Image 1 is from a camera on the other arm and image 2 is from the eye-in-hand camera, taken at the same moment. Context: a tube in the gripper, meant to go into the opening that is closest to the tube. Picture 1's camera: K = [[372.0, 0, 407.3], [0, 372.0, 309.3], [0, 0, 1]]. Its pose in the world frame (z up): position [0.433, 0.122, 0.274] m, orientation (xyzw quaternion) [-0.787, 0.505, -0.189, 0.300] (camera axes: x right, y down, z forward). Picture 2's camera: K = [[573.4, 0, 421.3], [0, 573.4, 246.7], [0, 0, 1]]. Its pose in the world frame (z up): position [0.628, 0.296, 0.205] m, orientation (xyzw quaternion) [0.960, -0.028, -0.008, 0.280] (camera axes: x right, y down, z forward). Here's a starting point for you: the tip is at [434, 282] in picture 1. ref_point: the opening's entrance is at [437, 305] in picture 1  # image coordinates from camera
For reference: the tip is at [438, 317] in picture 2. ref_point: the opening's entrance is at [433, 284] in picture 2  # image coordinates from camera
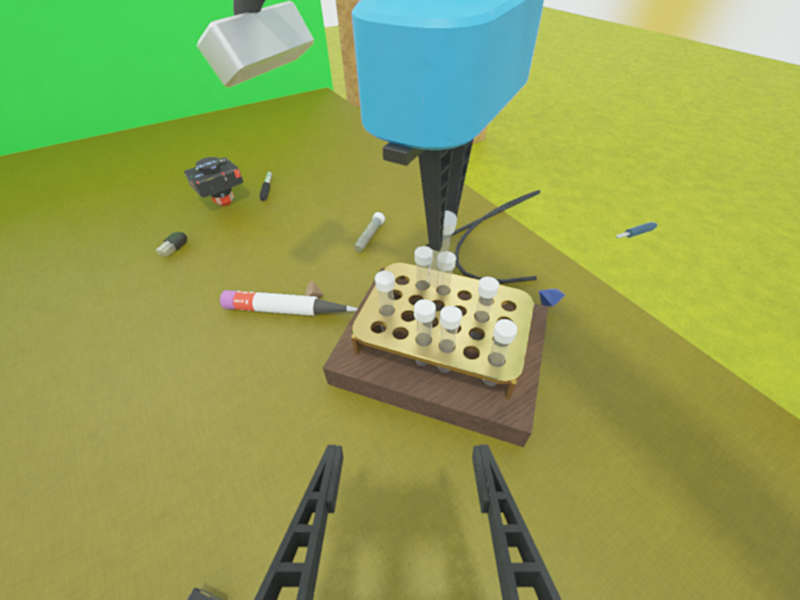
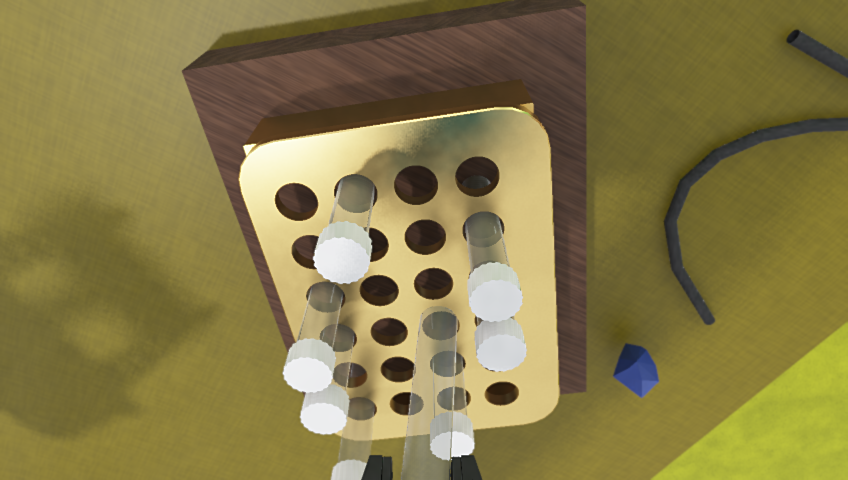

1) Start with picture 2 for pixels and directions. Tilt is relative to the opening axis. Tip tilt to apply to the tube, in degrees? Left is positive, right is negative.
+5°
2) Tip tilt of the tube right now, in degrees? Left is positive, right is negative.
-5°
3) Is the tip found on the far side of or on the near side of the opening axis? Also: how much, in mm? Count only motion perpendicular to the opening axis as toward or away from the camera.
4.4 mm to the near side
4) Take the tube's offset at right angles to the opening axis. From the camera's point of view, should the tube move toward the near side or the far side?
Toward the far side.
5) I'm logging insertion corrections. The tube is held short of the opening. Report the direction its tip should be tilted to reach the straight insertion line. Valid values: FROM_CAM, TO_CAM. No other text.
FROM_CAM
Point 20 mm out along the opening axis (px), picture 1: [438, 287]
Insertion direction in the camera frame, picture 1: [0.01, 0.66, 0.75]
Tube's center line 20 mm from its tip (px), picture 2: [434, 373]
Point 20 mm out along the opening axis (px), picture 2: [434, 323]
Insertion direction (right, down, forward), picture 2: [0.00, -0.54, 0.84]
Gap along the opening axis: 22.7 mm
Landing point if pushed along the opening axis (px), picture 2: [437, 272]
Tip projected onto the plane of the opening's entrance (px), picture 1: [432, 302]
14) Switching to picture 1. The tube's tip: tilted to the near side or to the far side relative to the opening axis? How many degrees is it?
7 deg to the far side
